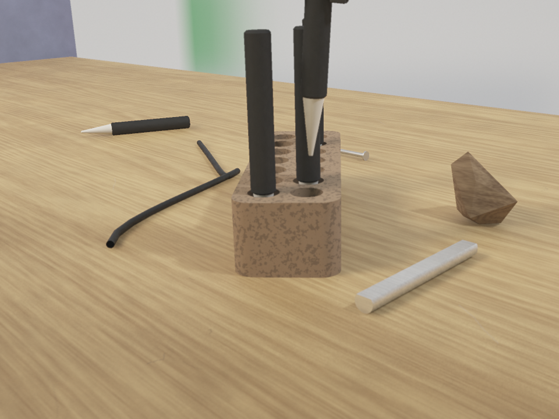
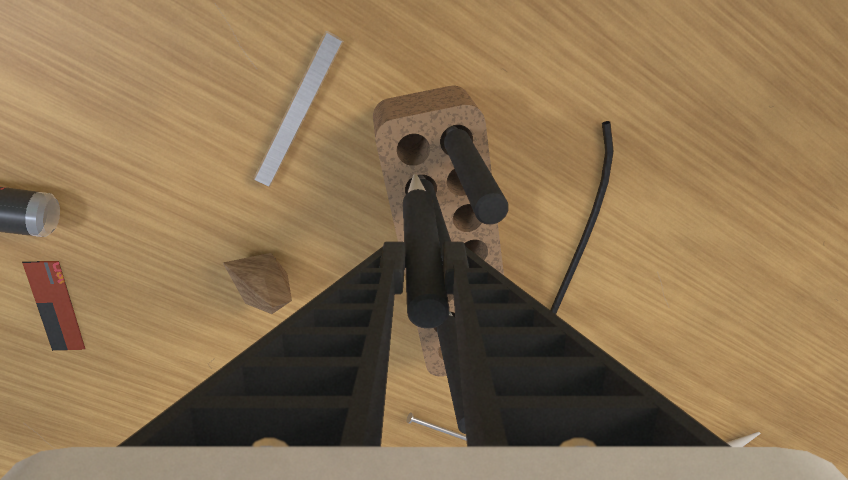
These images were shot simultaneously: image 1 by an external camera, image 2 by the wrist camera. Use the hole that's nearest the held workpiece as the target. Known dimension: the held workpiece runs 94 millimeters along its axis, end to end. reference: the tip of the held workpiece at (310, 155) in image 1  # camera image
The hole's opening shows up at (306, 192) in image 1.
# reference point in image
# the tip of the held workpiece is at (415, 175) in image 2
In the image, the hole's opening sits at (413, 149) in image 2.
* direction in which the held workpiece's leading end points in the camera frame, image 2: [-0.05, -0.48, 0.87]
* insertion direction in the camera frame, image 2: [-0.11, -0.48, 0.87]
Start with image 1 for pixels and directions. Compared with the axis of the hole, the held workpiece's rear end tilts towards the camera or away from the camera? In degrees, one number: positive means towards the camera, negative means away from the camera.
1
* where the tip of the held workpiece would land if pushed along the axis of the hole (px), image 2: (411, 162)
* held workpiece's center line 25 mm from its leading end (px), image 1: (313, 97)
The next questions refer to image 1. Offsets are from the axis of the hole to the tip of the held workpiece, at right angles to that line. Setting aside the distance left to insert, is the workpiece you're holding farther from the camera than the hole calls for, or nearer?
Farther
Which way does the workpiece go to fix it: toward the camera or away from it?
Toward the camera, 5.3 mm.
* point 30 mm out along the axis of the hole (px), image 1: (305, 123)
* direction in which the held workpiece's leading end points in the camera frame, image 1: [-0.03, 0.94, 0.33]
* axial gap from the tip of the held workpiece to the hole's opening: 15.2 mm
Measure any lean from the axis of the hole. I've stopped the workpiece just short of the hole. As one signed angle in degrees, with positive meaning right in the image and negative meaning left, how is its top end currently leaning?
4°
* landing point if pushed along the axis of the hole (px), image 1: (311, 188)
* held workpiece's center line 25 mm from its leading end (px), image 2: (417, 201)
